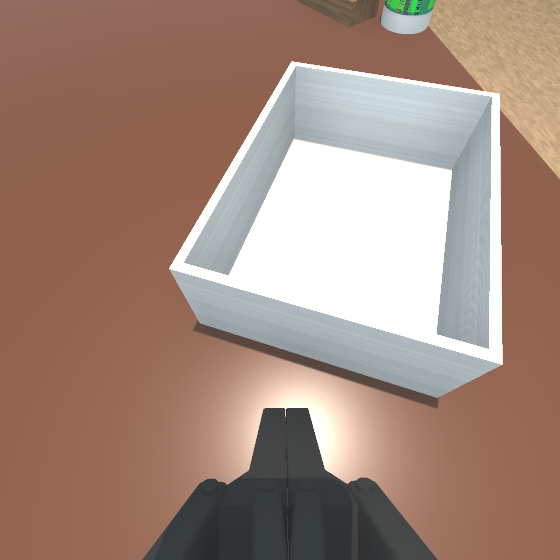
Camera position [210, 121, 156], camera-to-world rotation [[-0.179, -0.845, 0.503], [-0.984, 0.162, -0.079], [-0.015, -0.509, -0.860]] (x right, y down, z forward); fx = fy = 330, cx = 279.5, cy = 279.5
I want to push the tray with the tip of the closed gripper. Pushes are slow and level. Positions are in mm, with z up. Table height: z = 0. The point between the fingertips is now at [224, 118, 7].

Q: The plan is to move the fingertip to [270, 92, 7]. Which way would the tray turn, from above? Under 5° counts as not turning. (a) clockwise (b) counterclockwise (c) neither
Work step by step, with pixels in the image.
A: The push goes from [286, 434] to [321, 321].
In the image, it goes mostly up.
The center of mass is at [351, 215]. Projected to the push's height, it's at [348, 228].
The push's line passes through the center of mass.
Pushing up, through the center of mass, slides it with almost no turn.
Answer: c

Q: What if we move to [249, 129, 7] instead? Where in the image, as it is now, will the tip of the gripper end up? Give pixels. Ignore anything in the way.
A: [252, 377]

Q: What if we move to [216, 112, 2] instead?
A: [304, 454]

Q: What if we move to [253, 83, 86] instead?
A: [399, 252]
